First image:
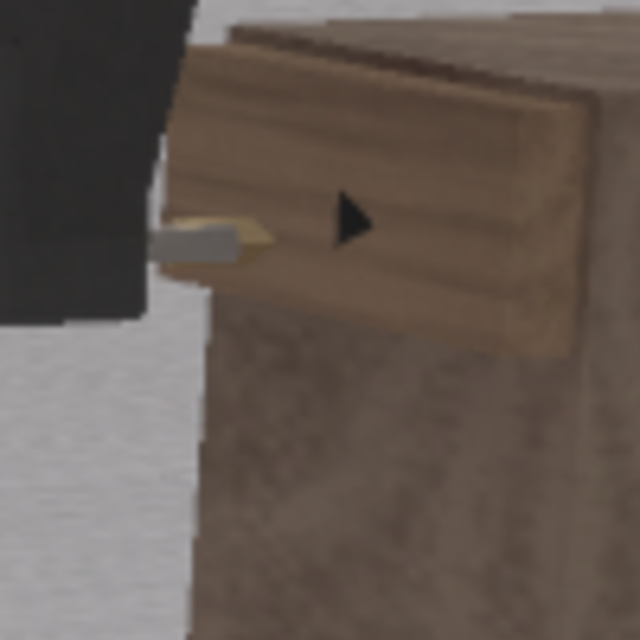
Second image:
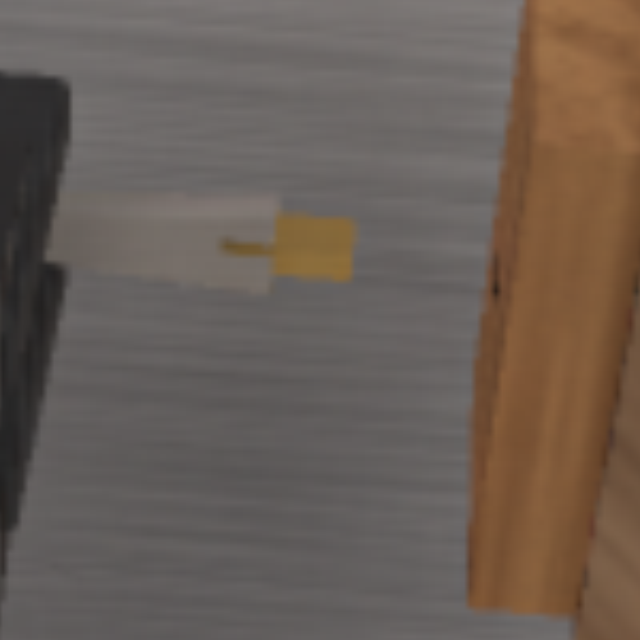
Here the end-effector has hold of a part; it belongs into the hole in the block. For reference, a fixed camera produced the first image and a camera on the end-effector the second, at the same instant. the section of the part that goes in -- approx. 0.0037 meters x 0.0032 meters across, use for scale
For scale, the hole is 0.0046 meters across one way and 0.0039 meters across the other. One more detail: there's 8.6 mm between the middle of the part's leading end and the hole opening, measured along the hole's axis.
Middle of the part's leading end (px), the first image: (260, 240)
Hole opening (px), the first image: (349, 220)
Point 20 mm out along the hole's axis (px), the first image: (141, 231)
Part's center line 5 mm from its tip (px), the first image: (208, 243)
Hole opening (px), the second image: (496, 279)
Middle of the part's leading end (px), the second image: (352, 252)
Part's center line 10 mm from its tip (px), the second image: (185, 238)
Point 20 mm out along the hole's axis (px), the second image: (159, 250)
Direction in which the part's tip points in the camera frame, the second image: [1.00, 0.09, 0.00]
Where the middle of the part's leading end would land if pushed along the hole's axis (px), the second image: (496, 265)
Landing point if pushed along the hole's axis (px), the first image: (349, 236)
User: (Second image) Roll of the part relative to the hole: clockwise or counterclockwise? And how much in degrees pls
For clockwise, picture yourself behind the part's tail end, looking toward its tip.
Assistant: Hard to tell from this view: probably between 5 deg clockwise and 29 deg counterclockwise. I'd look again from closer, or from another side.
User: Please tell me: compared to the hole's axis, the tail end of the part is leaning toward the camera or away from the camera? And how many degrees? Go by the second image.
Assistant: 0 deg
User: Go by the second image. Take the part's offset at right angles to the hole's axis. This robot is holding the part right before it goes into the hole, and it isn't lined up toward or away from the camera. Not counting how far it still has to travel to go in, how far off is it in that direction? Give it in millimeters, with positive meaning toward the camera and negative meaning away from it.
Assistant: -0.8 mm
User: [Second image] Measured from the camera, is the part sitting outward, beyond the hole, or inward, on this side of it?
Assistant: Outward
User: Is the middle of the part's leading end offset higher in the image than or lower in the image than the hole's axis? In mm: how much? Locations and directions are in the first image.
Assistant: Lower, 1.2 mm
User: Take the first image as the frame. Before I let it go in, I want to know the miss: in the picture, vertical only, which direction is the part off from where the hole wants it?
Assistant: Down
